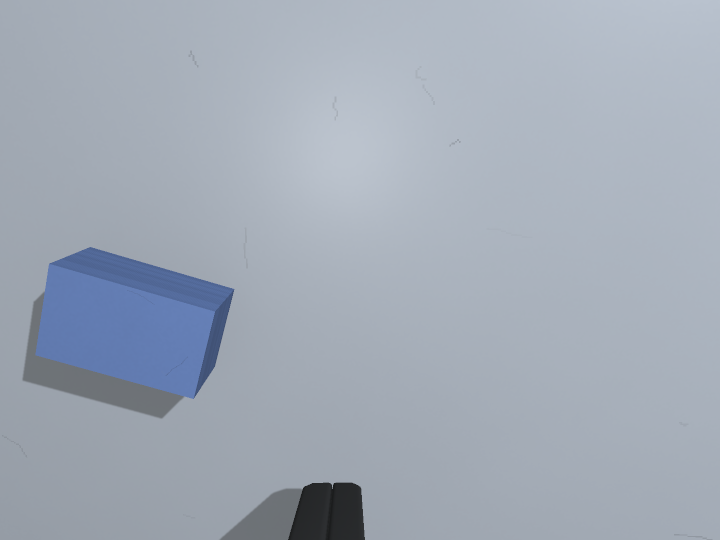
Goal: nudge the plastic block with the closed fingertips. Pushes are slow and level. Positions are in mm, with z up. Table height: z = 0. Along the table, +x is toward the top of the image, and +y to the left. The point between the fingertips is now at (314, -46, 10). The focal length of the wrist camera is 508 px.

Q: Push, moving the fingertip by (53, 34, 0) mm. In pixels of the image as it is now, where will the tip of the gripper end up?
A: (164, 272)

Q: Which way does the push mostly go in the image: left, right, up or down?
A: up

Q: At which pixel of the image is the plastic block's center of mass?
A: (140, 320)

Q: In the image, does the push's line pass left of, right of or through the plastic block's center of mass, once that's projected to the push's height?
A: Right of it

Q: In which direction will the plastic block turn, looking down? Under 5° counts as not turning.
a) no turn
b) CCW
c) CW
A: b
